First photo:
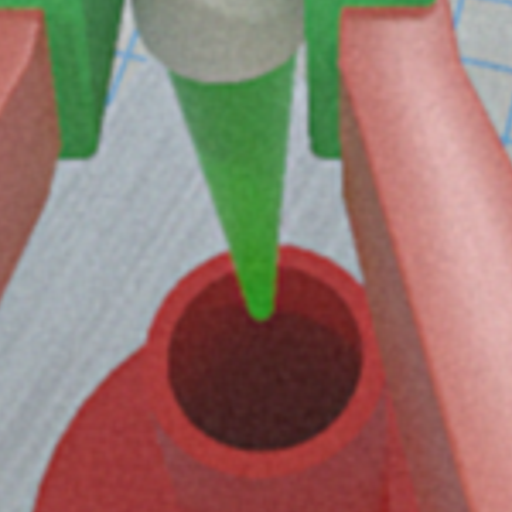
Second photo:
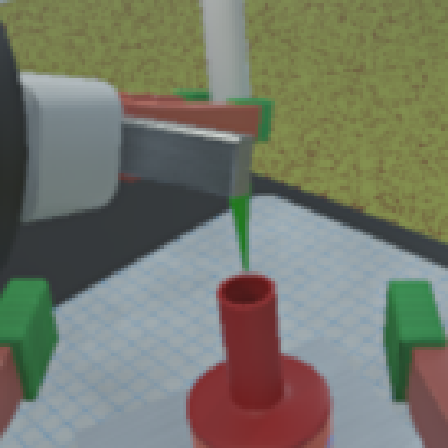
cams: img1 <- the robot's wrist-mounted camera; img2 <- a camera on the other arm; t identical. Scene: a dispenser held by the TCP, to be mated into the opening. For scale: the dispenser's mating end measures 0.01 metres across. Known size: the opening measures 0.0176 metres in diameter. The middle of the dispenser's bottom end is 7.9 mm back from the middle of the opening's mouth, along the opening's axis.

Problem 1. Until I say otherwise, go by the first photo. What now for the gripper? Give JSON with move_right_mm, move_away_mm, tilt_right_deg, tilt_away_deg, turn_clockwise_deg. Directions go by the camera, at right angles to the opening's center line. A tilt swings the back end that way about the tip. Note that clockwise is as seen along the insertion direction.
{"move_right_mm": -0.2, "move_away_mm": -1.2, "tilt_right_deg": 0, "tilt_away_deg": 0, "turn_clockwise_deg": 0}
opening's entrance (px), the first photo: (265, 356)
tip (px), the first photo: (261, 307)
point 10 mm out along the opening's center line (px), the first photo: (259, 311)
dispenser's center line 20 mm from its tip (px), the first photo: (249, 205)
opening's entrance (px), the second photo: (246, 290)
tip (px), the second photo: (246, 270)
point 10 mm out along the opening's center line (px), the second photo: (243, 266)
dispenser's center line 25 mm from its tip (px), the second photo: (240, 208)
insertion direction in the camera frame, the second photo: [0.05, 0.80, 0.59]
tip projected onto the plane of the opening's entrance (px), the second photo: (248, 288)
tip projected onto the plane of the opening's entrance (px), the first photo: (265, 343)
